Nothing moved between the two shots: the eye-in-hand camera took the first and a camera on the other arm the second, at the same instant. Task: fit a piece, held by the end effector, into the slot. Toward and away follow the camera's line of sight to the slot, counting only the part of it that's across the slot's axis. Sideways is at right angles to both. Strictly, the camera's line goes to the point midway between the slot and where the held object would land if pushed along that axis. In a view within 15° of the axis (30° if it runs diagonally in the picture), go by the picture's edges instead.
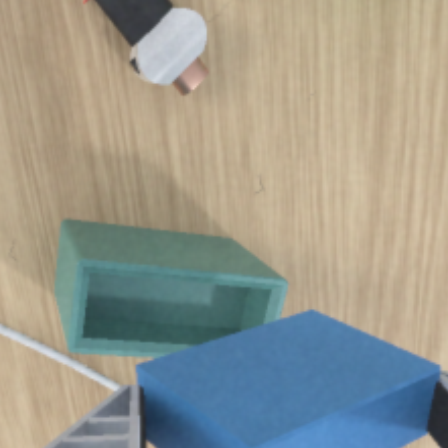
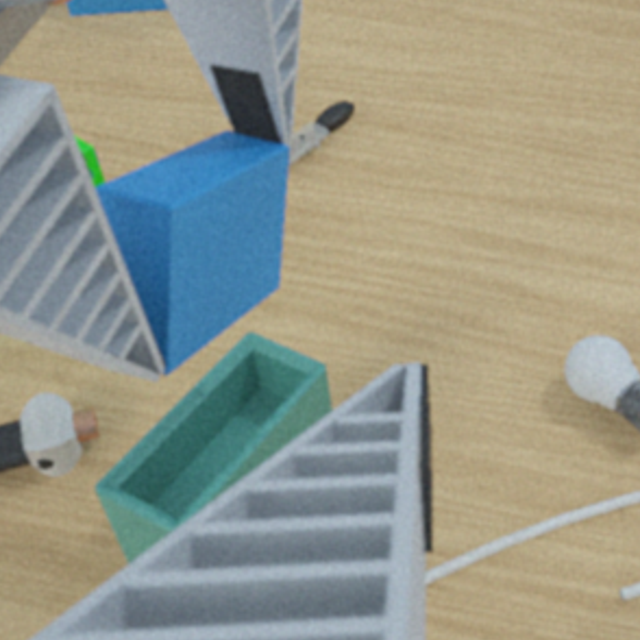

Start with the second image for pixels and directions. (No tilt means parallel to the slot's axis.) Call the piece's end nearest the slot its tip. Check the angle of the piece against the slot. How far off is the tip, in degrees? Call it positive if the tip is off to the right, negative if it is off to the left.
-14.7°
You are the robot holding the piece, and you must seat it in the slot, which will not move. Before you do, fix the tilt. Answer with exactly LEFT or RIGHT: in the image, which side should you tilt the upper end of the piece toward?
LEFT
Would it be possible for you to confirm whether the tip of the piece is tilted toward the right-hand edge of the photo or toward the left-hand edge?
It is tilted toward the left-hand edge.
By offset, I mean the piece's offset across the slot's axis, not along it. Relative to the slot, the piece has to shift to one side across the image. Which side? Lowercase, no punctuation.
left
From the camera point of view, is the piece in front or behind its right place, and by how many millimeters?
Behind, 2 mm
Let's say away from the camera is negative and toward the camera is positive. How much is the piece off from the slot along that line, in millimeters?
-2 mm
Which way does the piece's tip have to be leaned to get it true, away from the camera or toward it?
Away
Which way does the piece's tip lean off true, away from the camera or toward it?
Toward
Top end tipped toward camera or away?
away
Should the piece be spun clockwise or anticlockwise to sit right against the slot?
clockwise
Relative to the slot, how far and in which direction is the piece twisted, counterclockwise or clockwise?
It's twisted 10.9° counterclockwise.
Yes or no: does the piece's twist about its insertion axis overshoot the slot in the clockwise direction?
No
